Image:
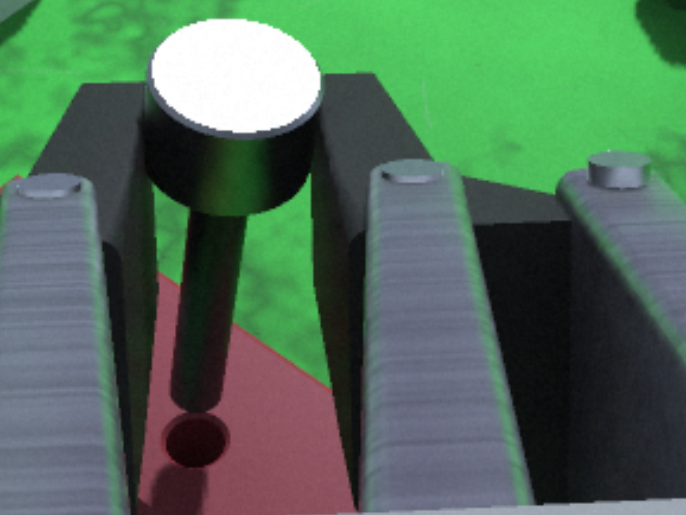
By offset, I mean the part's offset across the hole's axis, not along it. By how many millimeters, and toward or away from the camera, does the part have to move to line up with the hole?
2.0 mm toward the camera.
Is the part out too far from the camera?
Yes
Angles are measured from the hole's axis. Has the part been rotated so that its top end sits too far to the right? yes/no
yes
